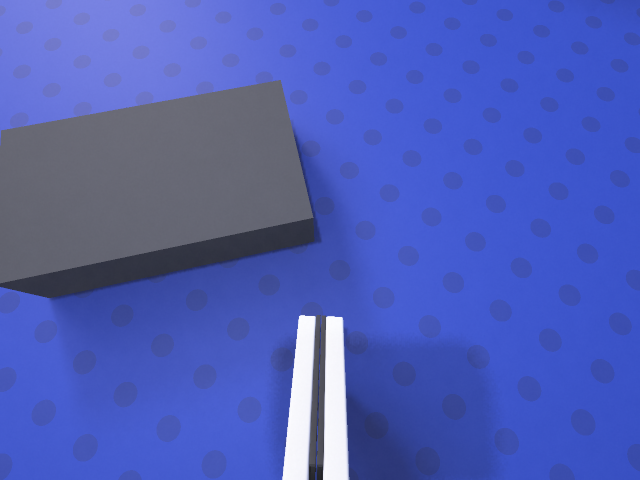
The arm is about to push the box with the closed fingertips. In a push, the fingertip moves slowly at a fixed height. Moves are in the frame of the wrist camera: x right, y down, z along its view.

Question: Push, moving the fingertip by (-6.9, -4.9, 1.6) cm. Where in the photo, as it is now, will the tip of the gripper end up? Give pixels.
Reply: (108, 179)

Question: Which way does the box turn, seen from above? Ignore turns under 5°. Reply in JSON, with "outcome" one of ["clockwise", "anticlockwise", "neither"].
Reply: {"outcome": "clockwise"}

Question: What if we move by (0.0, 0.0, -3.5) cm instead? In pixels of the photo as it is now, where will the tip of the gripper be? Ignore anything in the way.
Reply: (320, 397)
